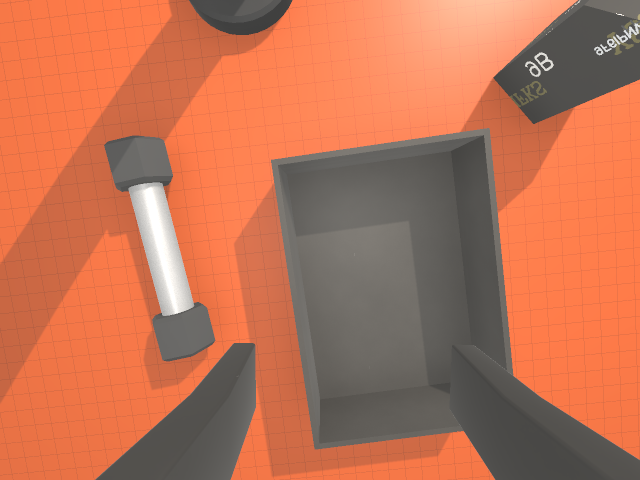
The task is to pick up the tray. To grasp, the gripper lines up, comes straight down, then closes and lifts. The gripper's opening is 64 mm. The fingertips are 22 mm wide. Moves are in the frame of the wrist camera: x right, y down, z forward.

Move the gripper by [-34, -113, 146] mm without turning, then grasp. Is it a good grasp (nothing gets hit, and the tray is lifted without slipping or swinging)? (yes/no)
no
